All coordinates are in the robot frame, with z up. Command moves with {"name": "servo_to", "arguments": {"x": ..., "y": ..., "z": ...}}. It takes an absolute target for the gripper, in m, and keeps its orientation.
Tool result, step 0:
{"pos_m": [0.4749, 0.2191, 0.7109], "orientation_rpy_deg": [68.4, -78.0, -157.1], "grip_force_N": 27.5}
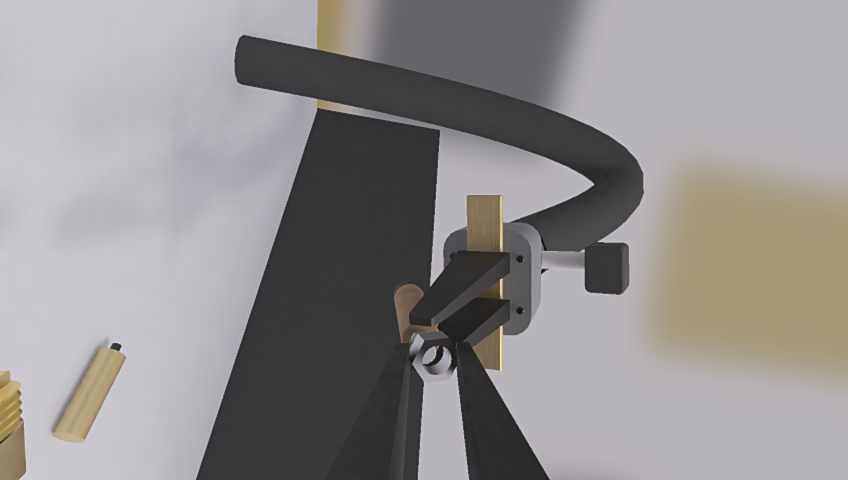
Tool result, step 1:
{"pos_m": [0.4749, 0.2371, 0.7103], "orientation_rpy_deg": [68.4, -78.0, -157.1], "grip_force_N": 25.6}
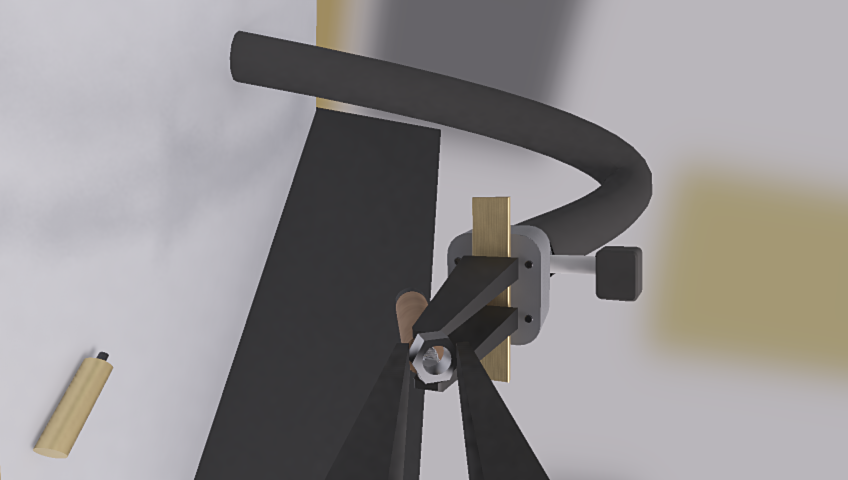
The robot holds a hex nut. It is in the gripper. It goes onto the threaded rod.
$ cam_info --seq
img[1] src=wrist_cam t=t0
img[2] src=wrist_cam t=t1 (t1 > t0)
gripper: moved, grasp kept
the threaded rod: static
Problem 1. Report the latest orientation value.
[68.4, -78.0, -157.1]

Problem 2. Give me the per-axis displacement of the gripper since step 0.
[0.0000, 0.0180, -0.0006]
